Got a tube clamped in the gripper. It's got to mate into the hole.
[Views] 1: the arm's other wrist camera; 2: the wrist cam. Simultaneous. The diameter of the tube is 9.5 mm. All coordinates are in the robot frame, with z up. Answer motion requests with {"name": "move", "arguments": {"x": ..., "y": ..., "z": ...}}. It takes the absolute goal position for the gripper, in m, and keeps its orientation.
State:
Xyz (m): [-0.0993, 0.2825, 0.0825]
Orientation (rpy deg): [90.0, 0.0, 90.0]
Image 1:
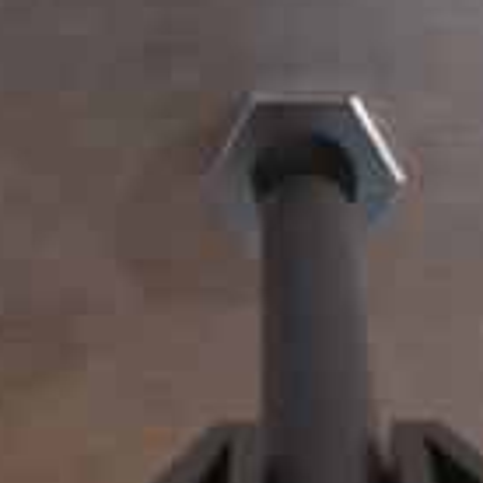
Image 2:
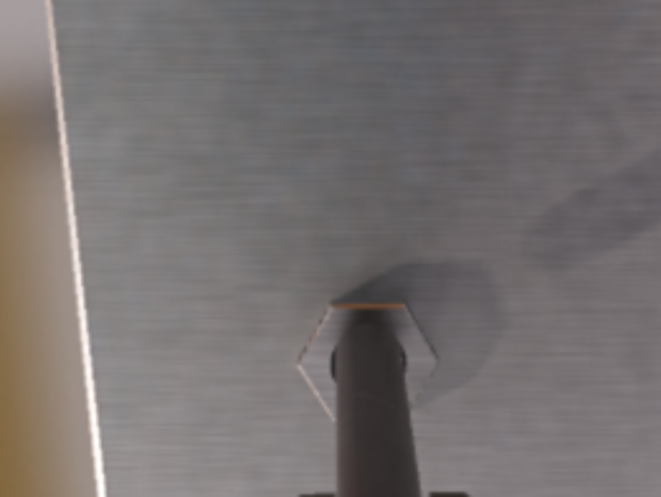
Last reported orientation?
[90.0, 0.0, 90.0]
